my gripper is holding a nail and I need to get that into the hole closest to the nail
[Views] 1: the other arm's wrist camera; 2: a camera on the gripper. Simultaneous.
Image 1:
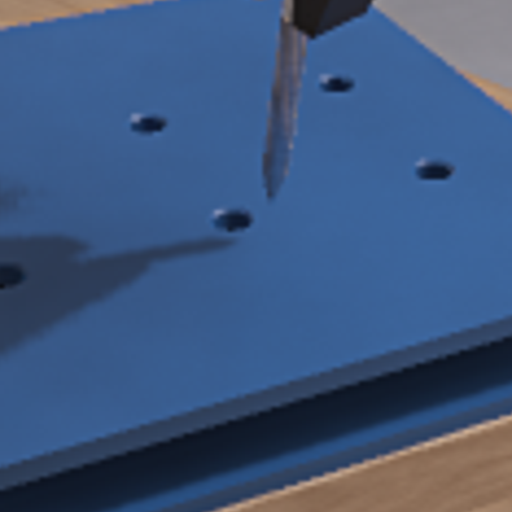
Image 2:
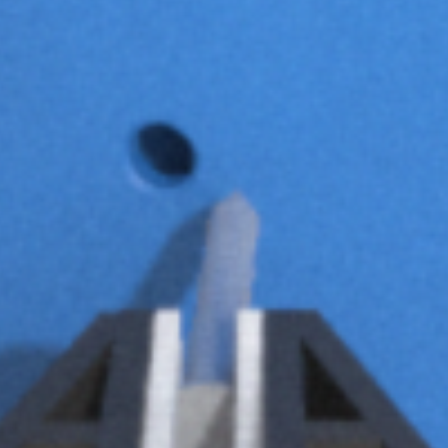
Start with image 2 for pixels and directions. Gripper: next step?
Tilt the nail's back end 12° to the left, pivoting on its leading end. Shift the nail 11.1 mm to the left. Then guide it straight in.
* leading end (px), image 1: (270, 201)
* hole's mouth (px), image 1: (231, 218)
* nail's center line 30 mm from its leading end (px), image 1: (289, 66)
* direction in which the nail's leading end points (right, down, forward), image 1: [-0.19, 0.66, 0.73]
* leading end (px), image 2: (237, 194)
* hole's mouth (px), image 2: (159, 158)
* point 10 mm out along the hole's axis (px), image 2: (133, 192)
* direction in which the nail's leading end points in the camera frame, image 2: [0.05, -0.37, 0.93]
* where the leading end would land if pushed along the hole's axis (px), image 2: (255, 167)
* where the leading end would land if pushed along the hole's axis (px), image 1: (272, 237)
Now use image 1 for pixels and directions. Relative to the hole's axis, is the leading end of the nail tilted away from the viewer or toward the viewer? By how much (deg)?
away, 9°
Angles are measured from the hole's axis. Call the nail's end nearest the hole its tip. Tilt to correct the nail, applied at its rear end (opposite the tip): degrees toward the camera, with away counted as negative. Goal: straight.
-9°
